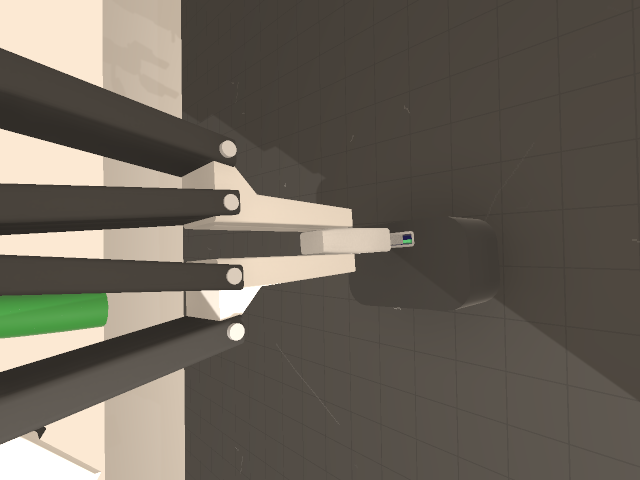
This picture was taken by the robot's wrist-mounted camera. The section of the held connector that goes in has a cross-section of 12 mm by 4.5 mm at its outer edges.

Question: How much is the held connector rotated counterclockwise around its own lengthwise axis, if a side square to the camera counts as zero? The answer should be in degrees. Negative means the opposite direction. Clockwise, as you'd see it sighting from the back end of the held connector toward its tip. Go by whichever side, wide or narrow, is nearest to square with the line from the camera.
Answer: 3
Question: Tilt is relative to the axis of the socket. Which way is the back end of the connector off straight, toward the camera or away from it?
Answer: Toward the camera, by 2°.
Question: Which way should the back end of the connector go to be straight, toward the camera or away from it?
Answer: Away from the camera, by 2°.
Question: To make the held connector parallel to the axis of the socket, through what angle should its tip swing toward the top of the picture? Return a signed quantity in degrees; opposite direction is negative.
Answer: -1
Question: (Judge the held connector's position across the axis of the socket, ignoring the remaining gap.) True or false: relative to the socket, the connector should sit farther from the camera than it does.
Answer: False
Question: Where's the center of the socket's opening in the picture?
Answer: (400,239)
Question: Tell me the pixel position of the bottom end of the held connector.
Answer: (392,240)
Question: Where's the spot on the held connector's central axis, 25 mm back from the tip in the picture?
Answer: (358,241)
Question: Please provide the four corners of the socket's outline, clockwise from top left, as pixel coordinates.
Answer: (389,235), (411,233), (412,243), (390,245)
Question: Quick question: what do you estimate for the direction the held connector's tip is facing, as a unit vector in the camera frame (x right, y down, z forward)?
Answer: [0.70, -0.02, 0.71]
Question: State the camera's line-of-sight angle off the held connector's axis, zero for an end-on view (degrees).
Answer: 34
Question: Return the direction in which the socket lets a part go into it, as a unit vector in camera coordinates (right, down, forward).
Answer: [0.73, 0.00, 0.69]
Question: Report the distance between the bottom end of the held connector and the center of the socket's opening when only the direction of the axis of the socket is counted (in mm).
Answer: 2.2
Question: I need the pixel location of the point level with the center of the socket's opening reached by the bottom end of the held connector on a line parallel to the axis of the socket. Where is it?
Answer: (395,240)
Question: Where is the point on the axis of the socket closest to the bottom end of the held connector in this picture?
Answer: (397,239)
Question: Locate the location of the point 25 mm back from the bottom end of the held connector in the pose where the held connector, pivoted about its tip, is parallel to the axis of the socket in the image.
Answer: (357,240)
